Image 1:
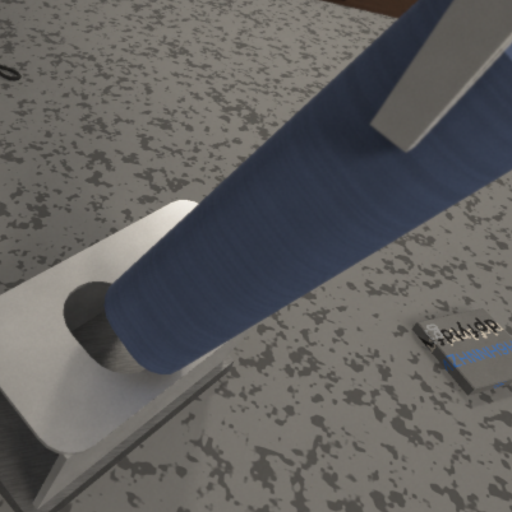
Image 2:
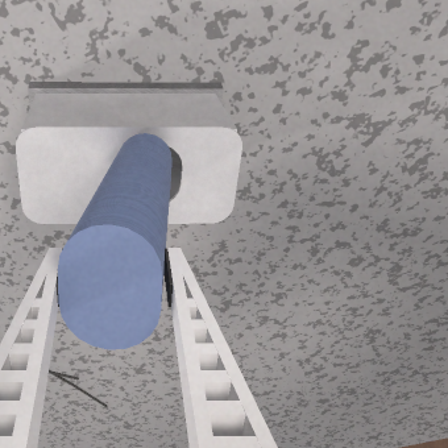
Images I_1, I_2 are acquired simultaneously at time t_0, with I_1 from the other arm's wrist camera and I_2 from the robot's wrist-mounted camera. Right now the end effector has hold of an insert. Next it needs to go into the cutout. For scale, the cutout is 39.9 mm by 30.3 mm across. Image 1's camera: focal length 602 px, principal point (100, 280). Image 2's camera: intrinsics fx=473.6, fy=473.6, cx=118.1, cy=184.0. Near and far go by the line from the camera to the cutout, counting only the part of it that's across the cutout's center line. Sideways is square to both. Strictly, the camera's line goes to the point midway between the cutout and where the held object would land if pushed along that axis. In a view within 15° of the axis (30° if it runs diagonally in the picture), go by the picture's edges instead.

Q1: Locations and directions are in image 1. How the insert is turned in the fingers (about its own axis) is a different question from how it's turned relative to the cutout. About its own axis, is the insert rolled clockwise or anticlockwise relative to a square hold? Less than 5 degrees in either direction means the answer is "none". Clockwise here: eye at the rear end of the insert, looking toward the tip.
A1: none
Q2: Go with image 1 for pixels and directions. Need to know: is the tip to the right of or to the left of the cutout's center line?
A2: Right
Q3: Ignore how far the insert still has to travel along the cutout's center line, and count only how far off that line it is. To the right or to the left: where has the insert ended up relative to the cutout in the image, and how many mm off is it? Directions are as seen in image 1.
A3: To the right, 11 mm
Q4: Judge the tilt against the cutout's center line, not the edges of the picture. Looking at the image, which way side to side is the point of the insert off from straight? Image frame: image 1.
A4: Left
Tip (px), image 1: (148, 324)
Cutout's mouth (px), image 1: (112, 325)
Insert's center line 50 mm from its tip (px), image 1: (240, 254)
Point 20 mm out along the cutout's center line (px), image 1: (128, 295)
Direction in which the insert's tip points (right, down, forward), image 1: [-0.47, 0.46, 0.75]
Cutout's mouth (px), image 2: (154, 176)
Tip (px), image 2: (144, 168)
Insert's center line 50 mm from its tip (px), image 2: (136, 197)
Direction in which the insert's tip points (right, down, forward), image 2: [0.13, -0.28, 0.95]
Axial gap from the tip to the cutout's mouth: 8 mm
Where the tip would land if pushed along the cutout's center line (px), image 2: (143, 162)
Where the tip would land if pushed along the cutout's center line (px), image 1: (141, 334)
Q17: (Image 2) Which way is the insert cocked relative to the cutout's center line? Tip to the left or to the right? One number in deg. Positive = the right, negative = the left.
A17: 6
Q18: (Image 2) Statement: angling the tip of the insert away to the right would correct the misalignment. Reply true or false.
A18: false
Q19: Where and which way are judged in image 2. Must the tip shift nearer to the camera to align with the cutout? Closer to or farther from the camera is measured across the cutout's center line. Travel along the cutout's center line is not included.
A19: No
